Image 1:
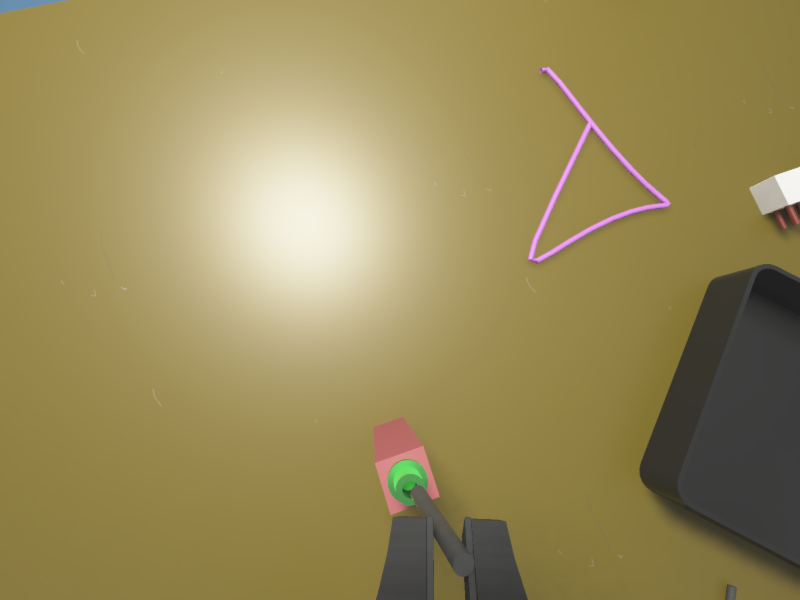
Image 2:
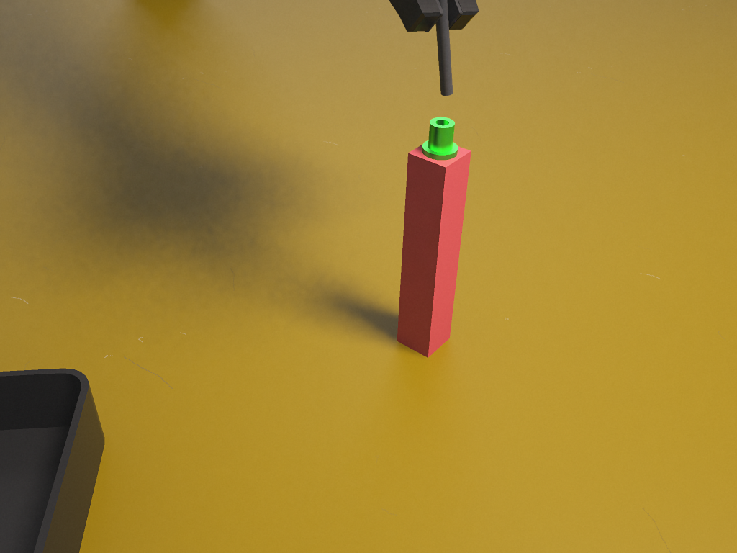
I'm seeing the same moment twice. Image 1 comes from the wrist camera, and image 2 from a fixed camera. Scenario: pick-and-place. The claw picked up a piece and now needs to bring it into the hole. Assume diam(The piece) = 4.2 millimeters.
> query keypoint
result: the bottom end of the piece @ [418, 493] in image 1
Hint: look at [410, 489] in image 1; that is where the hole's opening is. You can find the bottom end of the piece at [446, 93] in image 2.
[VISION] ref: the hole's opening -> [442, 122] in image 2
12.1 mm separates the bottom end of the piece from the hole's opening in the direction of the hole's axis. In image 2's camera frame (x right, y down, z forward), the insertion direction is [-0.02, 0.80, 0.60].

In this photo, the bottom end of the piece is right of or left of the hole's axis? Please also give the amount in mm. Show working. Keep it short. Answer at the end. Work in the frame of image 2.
Tip at [446, 93], hole at [442, 122]
Gap along the axis ≈ 12.1 mm
Pushed straight in, it lands at [444, 125]
Its miss has a component of 1.9 px right
Scale that way ≈ 2.81 px/mm
Offset = 1.9 / 2.81 = 0.7 mm
Final answer: 0.7 mm right

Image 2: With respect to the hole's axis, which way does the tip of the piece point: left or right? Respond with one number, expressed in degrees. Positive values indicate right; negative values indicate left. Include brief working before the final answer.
Tip at [446, 93]
30 mm back along its center line: [441, 5]
If it were straight, that would be at [454, 5]
The difference has a component of 13.6 px left
At about 3.11 px/mm, that's 13.6 / 3.11 = 4.4 mm
Its rear end leans asin(4.4 / 30) = 8° that way, so its tip points right
Final answer: +8

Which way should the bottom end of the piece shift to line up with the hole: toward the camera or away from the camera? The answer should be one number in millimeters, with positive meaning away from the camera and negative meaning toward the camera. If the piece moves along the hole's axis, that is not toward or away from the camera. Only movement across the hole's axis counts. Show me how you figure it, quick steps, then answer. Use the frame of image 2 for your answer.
Image 2: tip at [446, 93], hole at [442, 122]
Image 1: tip at [418, 493], hole at [410, 489]
Let g be the gap along the axis, d the offset away from image 2's camera, and s the offset to the right in image 2
s ≈ 0.7 mm
In image 2 it looks 10.0 mm out along the axis: 0.91 g + 0.42 d = 10.0
In image 1 it looks 1.6 mm across the axis (right is positive): -0.86 d - 0.52 s = 1.6
Solving: g = 12.0 mm, d = -2.3 mm
Final answer: +2.3
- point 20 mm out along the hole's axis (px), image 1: [417, 511]
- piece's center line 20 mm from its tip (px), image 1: [438, 525]
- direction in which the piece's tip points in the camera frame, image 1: [-0.19, 0.09, 0.98]
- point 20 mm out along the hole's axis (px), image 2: [447, 68]
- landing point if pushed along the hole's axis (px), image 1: [413, 481]

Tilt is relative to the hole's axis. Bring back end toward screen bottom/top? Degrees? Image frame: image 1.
Toward screen top, 5°

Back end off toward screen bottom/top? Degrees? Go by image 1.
Toward screen bottom, 5°

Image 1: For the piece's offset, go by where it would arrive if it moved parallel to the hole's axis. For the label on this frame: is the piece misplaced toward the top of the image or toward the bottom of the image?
Top

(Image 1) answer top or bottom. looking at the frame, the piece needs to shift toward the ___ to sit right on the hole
bottom

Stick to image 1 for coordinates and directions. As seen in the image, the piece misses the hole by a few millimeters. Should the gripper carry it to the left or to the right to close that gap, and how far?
To the left, 1.0 mm

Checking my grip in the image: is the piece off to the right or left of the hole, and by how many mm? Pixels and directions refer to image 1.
Right, 1.0 mm
